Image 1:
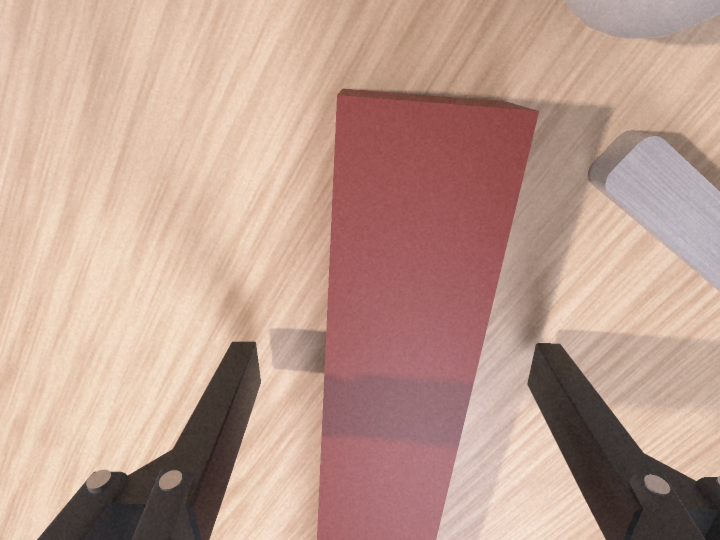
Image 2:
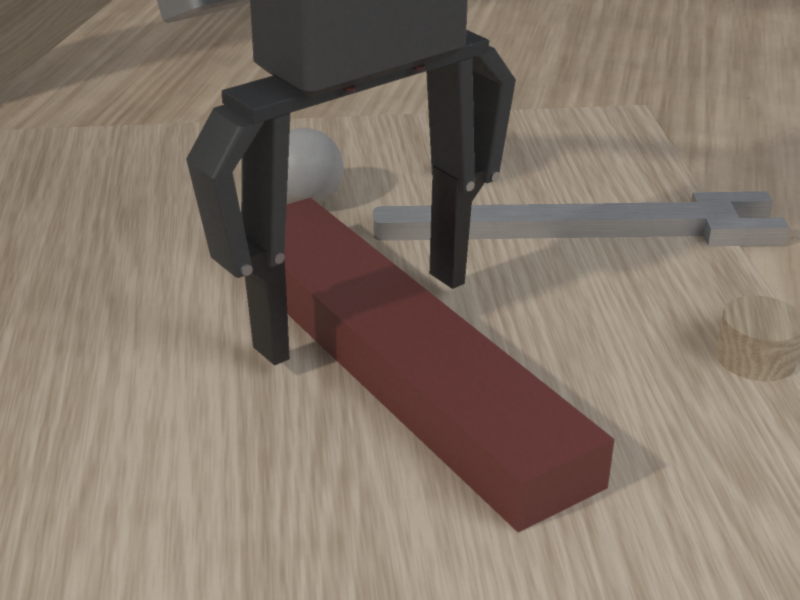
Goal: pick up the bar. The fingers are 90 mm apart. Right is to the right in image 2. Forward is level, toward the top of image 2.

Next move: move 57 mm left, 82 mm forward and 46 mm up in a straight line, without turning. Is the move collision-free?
Yes.
